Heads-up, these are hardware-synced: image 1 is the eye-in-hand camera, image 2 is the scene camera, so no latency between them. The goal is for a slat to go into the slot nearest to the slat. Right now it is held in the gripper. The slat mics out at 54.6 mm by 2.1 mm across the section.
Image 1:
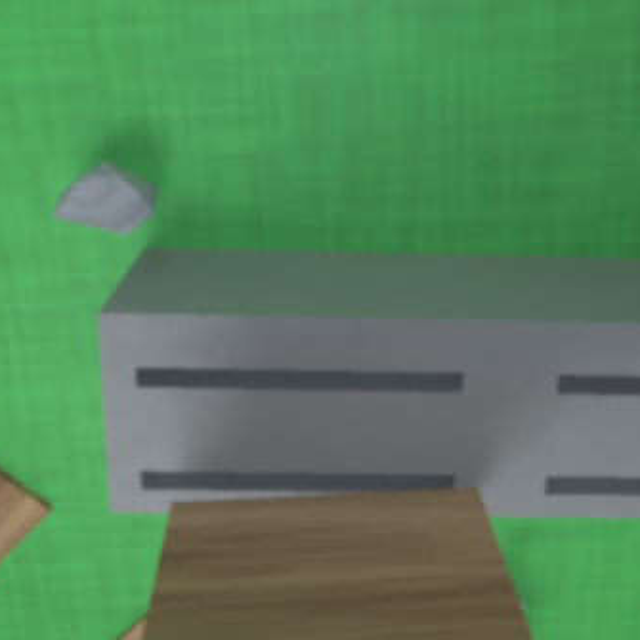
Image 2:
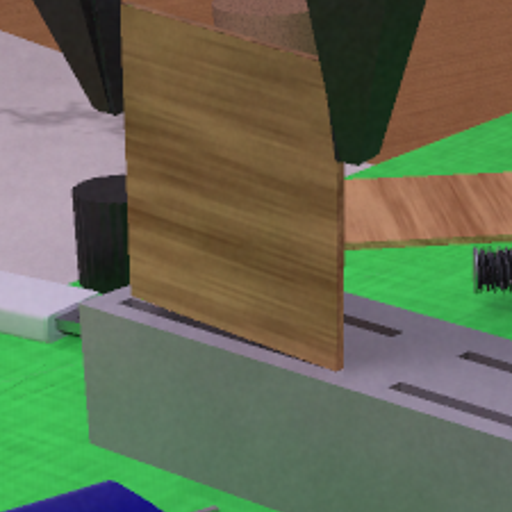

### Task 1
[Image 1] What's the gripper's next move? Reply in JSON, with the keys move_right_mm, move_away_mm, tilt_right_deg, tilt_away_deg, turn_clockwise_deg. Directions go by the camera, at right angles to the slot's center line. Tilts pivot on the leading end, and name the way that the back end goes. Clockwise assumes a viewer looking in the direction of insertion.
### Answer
{"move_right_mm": -5.3, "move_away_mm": -2.0, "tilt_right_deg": -3, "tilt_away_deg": -1, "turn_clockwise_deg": 1}
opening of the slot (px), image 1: x=298, y=482
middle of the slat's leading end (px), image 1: x=327, y=499
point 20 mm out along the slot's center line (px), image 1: x=292, y=568
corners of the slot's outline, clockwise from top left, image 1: x=140, y=471, x=454, y=475, x=453, y=493, x=141, y=489
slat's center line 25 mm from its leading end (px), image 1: x=335, y=617
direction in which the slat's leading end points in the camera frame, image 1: [-0.08, -0.27, 0.96]
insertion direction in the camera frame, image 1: [-0.03, -0.26, 0.96]
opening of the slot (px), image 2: x=222, y=331
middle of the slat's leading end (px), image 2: x=234, y=331
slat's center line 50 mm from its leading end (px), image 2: x=230, y=88
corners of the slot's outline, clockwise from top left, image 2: x=116, y=303, x=130, y=298, x=334, y=361, x=321, y=367
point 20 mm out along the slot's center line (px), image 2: x=217, y=236
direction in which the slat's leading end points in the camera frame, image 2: [-0.07, 0.89, 0.45]
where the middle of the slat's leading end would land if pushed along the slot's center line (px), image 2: x=234, y=340
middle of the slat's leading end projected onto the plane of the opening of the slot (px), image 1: x=327, y=492
